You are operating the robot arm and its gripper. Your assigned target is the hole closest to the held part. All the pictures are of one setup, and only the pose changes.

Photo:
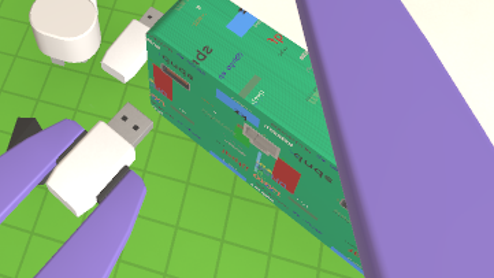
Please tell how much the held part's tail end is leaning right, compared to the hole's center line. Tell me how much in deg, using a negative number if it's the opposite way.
0
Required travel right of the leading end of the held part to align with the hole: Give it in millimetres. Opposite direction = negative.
0.0
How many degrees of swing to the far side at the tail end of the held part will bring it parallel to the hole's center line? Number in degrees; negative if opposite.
0
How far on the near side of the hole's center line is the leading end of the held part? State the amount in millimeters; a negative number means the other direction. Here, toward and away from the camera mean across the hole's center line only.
0.0
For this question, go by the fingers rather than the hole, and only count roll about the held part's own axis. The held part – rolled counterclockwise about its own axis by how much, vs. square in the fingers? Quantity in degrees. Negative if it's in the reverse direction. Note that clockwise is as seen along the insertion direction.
0

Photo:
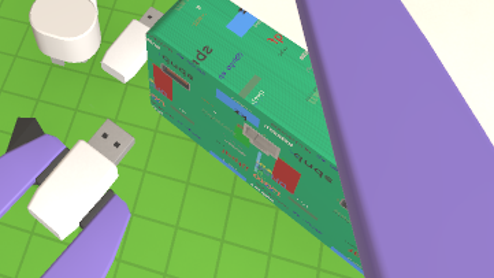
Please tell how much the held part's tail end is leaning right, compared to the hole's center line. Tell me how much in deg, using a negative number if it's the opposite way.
3
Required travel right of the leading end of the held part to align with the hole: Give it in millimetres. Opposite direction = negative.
1.1
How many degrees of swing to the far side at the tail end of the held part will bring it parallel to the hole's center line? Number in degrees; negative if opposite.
1
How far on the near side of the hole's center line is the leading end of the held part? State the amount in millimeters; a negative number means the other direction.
1.6
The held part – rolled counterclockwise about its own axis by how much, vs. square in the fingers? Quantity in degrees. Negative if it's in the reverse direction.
9

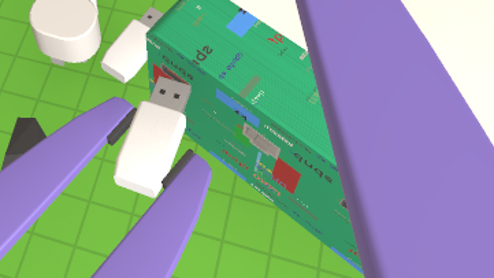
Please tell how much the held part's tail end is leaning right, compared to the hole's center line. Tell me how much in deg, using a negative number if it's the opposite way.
19
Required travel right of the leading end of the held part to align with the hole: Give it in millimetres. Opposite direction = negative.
-1.5
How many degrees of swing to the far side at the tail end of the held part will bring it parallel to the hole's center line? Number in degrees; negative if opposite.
7
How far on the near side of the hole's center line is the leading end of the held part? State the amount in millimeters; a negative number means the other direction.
3.7
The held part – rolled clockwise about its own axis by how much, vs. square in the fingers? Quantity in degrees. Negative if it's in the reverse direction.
0

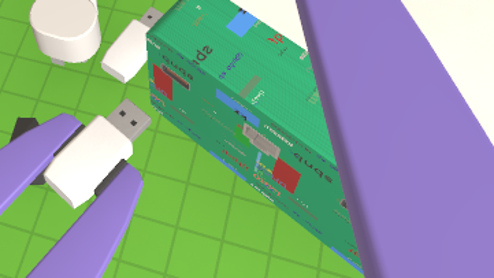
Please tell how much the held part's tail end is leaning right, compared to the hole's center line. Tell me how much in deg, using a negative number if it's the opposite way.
-2
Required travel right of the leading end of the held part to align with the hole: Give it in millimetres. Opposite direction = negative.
1.5
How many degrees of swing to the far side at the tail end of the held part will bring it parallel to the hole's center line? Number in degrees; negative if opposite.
2
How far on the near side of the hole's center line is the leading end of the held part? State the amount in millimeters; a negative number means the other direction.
-3.4
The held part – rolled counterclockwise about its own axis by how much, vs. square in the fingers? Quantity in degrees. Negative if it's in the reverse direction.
0

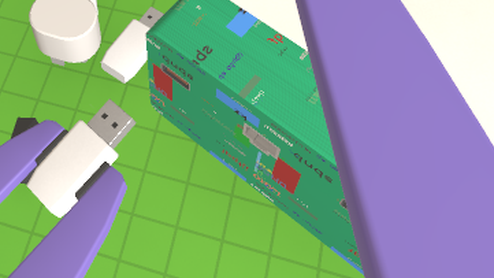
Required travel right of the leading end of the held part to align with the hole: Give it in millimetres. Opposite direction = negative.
5.4
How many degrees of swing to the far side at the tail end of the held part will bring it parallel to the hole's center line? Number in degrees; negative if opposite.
-13
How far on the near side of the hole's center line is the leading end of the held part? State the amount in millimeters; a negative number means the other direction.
5.4
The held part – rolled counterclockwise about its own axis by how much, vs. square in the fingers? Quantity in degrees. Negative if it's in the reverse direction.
0

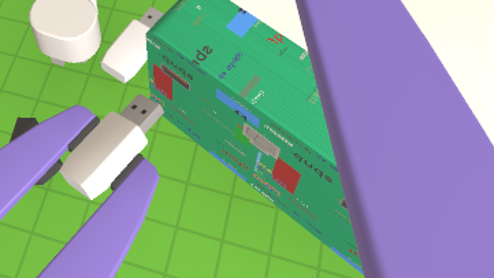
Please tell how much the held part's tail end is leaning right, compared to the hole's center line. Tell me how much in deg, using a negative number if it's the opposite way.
0
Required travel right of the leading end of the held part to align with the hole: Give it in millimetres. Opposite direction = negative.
0.0
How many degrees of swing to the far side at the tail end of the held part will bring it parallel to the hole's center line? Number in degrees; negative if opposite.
0
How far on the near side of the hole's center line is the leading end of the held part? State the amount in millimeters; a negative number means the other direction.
-4.3
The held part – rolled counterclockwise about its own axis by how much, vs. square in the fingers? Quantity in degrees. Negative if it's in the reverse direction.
30

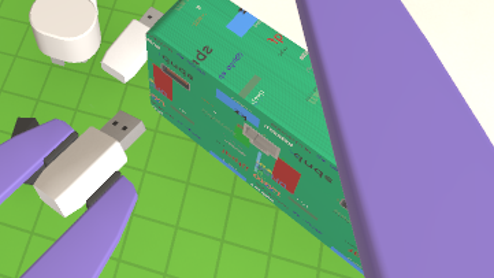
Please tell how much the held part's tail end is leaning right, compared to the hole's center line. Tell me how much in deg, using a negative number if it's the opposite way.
-3
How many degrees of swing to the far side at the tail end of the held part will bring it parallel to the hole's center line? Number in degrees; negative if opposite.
4
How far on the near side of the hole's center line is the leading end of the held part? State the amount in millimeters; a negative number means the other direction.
2.0
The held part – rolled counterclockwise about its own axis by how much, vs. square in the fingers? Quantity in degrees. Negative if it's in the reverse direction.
29

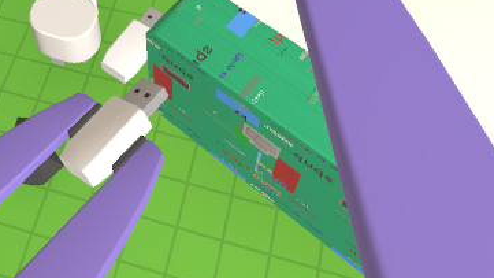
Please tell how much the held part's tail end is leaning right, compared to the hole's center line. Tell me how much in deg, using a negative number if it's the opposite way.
0
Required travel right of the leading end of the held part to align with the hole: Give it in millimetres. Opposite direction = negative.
3.0
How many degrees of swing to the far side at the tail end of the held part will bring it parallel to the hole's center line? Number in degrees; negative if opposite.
1
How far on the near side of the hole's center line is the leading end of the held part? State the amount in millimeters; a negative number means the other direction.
8.6
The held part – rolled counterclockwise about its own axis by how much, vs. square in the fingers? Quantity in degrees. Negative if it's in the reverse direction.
20
